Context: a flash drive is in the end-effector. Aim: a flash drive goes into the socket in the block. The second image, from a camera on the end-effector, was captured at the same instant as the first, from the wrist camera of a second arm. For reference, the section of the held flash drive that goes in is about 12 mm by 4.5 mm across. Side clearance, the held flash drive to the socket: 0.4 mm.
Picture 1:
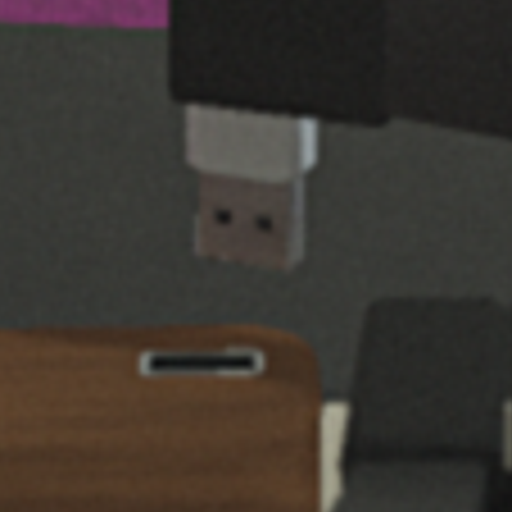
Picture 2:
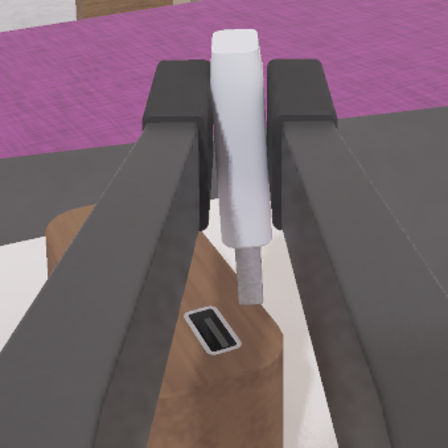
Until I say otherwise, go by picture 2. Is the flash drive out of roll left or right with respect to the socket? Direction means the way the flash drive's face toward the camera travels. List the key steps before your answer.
Across its bottom, its midline runs from [238, 285] to [262, 284]
Matched to the socket, that would run from [239, 288] to [261, 281]
So it's rolled about 24° left
Answer: Left
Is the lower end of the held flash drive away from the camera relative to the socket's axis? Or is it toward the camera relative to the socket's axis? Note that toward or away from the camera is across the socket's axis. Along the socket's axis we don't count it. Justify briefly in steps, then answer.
Picture 2: bottom at [250, 285], socket at [211, 329]
Picture 1: bottom at [250, 257], socket at [202, 363]
Let g be the gap along the axis, d the offset away from picture 2's camera, and s the offset to the right in picture 2
s ≈ 7.3 mm
In picture 2 it looks 7.4 mm out along the axis: 0.82 g + 0.57 d - 0.01 s = 7.4
In picture 1 it looks 5.8 mm across the axis (right is positive): -0.92 d + 0.4 s = 5.8
Solving: g = 11.3 mm, d = -3.1 mm
Answer: Toward
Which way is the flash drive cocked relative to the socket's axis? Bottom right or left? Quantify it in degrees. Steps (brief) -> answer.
Bottom at [250, 285]
30 mm back along its center line: [240, 136]
If it were straight, that would be at [249, 133]
The difference has a component of 9.1 px left
At about 5.65 px/mm, that's 9.1 / 5.65 = 1.6 mm
Its tail end leans asin(1.6 / 30) = 3° that way, so its bottom points right
Answer: Right, 3°
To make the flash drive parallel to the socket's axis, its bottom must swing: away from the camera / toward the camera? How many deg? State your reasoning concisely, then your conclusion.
If it were straight, the flash drive would be seen about 58° from end-on
It's seen about 56° from end-on
Its tail end leans 58 - 56 = 2° toward the camera, so its bottom points away from the camera
Answer: Toward, 2°
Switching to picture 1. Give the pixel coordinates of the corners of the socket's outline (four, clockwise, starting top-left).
[148, 355], [255, 353], [255, 371], [147, 373]
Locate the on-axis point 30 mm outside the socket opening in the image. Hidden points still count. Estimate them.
[201, 122]
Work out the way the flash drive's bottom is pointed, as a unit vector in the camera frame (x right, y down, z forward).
[-0.06, 0.94, 0.33]
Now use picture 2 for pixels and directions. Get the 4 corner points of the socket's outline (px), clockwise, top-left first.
[187, 315], [211, 308], [238, 345], [212, 352]
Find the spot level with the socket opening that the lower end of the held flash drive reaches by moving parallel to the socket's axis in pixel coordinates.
[250, 339]
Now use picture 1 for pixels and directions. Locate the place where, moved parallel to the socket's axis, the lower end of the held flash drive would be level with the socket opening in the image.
[249, 344]
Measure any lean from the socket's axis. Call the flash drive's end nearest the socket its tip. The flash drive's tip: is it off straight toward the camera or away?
Away, by 4°.
